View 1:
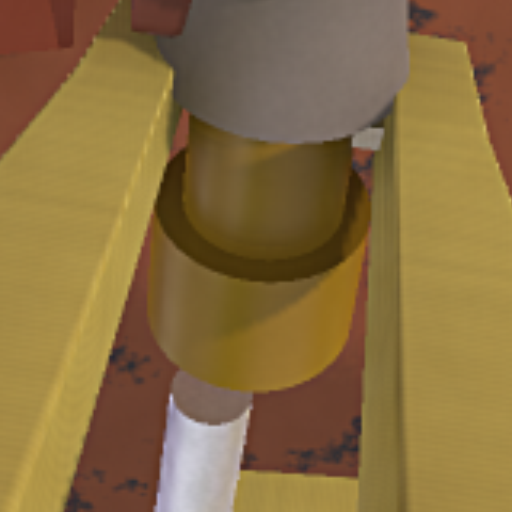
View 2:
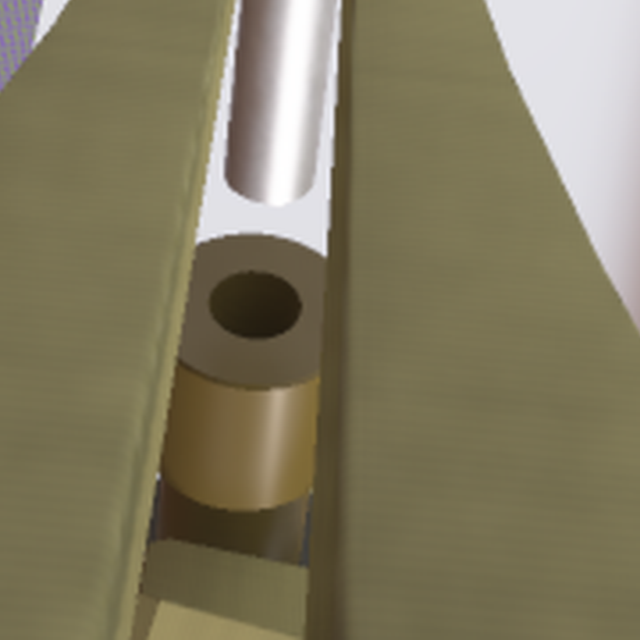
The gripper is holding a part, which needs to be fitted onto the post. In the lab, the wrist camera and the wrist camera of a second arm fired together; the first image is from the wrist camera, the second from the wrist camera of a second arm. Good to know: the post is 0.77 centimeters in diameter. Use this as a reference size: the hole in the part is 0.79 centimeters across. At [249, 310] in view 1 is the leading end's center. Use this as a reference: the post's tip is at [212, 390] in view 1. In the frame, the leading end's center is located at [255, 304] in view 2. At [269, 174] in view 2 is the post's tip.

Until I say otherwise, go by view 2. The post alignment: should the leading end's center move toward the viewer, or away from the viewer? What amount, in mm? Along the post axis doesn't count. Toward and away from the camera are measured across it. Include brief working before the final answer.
View 2: leading end at [255, 304], post at [269, 174]
View 1: leading end at [249, 310], post at [212, 390]
Let g be the gap along the axis, d the offset away from view 2's camera, and s the offset to the right in view 2
s ≈ 0.0 mm
In view 2 it looks 10.6 mm out along the axis: 0.8 g - 0.6 d = 10.6
In view 1 it looks 2.2 mm across the axis (right is positive): -1.0 d - 0.02 s = 2.2
Solving: g = 11.6 mm, d = -2.2 mm
Final answer: Away, 2.2 mm
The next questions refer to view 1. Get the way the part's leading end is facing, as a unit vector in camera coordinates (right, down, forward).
[-0.12, 0.82, 0.55]
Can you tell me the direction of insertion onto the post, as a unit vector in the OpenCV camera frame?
[-0.15, 0.82, 0.55]
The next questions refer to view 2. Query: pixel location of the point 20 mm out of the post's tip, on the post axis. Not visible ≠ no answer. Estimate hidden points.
[248, 362]
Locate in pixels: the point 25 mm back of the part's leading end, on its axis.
[231, 517]
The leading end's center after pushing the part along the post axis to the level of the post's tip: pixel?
[267, 191]
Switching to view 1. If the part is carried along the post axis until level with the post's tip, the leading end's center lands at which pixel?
[235, 394]
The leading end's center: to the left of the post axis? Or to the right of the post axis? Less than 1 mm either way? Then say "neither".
Right
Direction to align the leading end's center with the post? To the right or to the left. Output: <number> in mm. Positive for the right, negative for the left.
-2.2
